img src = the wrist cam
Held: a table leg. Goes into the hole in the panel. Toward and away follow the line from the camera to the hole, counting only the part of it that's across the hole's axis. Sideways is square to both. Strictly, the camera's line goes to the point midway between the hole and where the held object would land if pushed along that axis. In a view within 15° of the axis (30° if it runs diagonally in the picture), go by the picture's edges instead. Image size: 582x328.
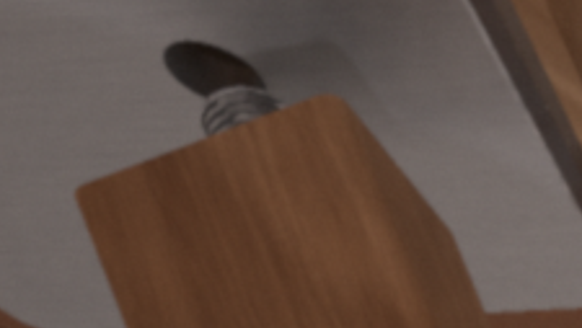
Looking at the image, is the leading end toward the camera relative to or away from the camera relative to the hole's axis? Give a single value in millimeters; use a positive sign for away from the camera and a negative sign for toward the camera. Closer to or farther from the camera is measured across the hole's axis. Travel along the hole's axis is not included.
0.6
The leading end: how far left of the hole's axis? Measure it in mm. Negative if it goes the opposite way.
-3.6
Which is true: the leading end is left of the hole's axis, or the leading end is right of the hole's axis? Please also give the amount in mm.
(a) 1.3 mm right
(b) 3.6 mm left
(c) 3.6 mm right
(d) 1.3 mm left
c
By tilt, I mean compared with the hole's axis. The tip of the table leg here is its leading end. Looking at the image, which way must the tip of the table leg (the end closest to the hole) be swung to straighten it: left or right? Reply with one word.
right
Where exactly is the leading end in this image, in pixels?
[245, 115]
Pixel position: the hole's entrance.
[215, 75]
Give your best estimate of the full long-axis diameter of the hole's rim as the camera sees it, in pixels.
110 px
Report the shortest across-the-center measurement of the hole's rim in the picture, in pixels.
53 px
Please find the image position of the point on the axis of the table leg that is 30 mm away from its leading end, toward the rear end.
[324, 310]
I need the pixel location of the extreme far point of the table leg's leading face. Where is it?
[242, 144]
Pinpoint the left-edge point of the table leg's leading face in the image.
[199, 108]
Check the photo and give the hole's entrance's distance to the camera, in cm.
16.7 cm
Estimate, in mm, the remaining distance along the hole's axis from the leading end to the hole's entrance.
3.9 mm
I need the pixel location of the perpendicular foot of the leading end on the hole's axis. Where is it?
[210, 100]
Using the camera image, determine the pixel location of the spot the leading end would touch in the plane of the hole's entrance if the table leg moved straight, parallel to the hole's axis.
[250, 91]
